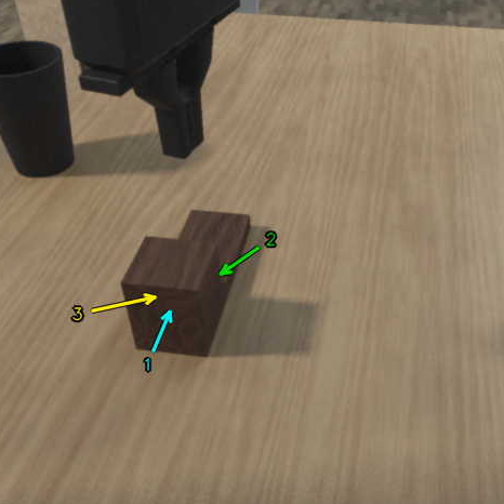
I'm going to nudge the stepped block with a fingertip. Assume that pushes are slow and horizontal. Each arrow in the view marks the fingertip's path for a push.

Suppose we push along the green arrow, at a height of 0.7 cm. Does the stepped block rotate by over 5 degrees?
Yes.
